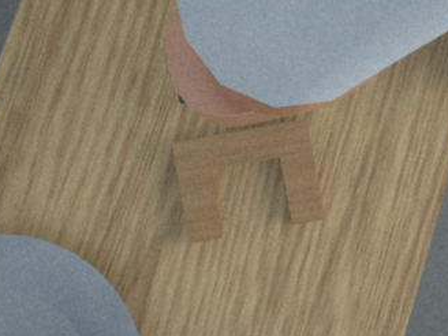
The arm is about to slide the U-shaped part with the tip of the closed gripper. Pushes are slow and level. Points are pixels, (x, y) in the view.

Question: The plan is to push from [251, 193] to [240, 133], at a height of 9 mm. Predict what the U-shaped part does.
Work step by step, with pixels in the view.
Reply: In the view, it goes mostly up.
The center of mass is at [246, 171].
The push's line passes through the center of mass.
Pushing up, through the center of mass, slides it with almost no turn.
Answer: It slides along with almost no turn.
